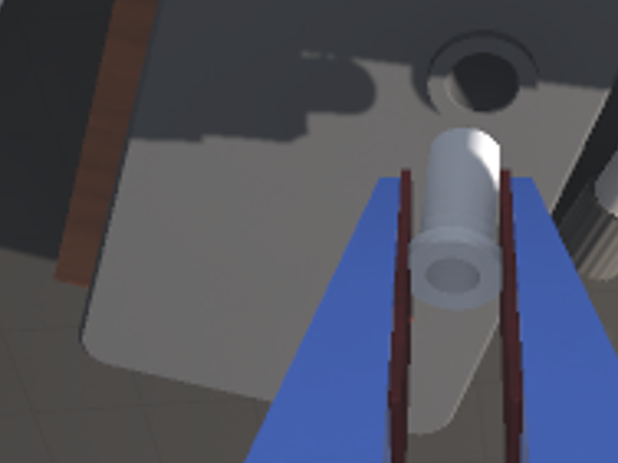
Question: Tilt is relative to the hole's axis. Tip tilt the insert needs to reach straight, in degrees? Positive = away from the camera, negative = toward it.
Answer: +7°

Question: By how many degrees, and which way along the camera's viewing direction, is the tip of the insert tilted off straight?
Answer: 7° toward the camera

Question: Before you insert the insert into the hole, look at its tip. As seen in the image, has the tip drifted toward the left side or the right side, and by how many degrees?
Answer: The right side, 4 degrees

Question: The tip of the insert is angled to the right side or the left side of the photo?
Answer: It is angled to the right side.

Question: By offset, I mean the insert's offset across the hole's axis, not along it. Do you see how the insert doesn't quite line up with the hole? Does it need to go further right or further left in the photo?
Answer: It needs to go further right.

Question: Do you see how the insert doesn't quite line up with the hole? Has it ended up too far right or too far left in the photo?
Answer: It's ended up too far left.

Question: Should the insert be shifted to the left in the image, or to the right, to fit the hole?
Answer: It should be shifted to the right.

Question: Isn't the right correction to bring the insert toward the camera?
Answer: Yes

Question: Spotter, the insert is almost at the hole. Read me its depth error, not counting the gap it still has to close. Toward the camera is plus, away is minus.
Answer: -3.5 mm

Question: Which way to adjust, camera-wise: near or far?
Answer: Near.
